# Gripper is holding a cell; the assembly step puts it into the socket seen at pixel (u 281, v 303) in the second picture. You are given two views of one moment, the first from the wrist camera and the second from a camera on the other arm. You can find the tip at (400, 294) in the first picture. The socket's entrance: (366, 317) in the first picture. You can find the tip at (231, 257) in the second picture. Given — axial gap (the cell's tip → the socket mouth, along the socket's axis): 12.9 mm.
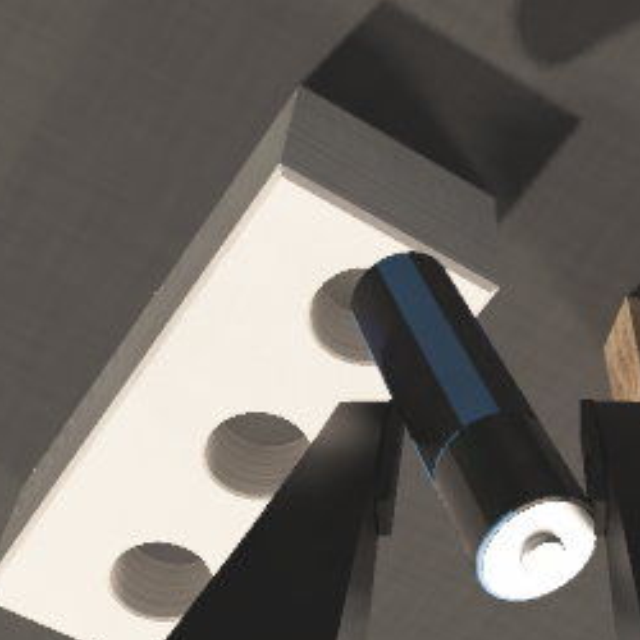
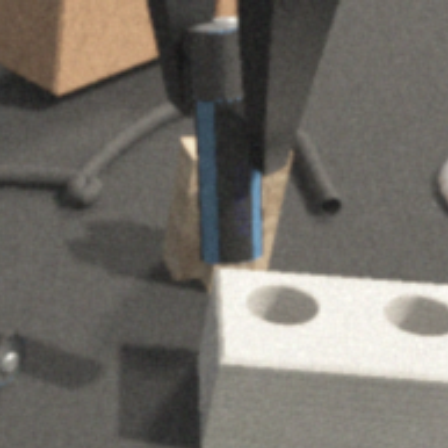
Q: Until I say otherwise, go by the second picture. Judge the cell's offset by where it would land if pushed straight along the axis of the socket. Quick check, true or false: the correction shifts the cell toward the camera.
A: False

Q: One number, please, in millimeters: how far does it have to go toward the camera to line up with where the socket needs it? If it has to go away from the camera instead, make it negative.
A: -5 mm

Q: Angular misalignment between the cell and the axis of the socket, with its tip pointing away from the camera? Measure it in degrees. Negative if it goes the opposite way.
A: -14

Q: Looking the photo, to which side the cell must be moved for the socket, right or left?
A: Right

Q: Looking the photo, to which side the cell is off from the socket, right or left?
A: Left

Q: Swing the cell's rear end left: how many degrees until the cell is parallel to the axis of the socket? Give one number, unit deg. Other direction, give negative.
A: -13
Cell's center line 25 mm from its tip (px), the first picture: (460, 405)
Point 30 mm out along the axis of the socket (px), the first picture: (352, 452)
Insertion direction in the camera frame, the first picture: [-0.03, -0.42, 0.91]
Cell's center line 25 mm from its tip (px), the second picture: (228, 145)
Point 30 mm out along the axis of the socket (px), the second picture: (308, 188)
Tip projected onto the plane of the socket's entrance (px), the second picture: (222, 304)
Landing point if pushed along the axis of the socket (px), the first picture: (403, 244)

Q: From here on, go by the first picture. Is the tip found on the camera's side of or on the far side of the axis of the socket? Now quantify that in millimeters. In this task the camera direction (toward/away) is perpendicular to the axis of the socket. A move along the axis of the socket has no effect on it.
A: 13 mm to the camera's side
